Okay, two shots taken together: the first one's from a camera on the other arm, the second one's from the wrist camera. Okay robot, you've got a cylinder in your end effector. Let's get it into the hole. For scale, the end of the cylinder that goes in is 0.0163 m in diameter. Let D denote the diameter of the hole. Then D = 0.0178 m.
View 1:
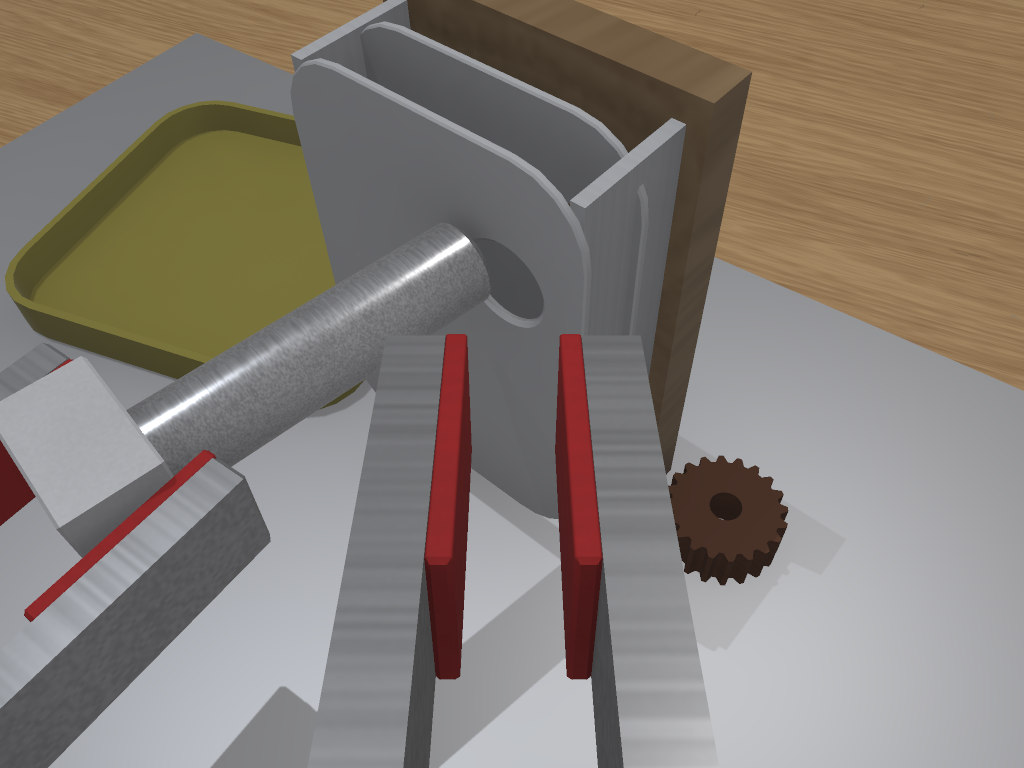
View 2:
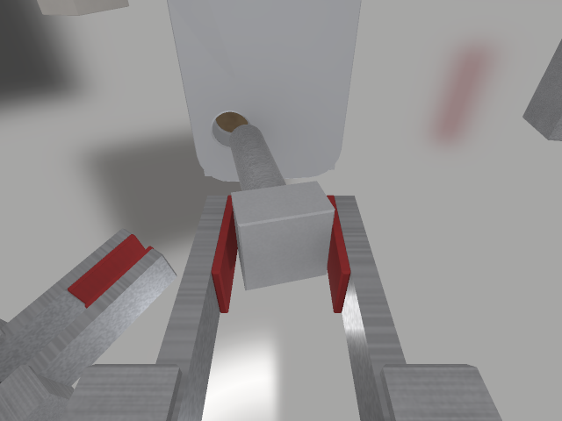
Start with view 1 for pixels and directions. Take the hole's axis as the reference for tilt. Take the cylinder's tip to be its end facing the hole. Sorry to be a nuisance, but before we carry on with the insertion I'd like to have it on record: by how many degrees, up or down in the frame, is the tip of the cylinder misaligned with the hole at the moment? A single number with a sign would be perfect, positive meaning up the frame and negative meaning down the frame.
-6°

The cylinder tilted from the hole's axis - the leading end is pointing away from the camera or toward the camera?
toward

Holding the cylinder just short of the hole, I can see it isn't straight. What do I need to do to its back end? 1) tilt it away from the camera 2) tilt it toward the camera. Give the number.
2

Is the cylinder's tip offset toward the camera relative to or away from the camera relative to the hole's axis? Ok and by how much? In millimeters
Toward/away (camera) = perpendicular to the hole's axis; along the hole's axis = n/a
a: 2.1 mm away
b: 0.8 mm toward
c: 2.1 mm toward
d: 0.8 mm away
d

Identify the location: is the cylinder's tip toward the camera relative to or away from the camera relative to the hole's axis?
away
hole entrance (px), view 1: (503, 284)
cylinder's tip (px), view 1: (466, 259)
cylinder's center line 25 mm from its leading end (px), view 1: (355, 329)
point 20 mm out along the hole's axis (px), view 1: (428, 346)
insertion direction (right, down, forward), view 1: [0.65, -0.60, 0.47]
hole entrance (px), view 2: (231, 130)
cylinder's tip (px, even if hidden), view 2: (246, 139)
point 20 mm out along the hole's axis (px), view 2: (229, 150)
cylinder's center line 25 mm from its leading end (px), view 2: (254, 164)
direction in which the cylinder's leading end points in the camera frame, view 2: [-0.24, -0.59, 0.77]
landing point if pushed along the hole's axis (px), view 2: (246, 137)
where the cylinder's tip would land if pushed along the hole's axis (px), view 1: (475, 252)

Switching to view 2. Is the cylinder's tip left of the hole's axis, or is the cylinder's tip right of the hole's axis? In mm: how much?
7.2 mm right
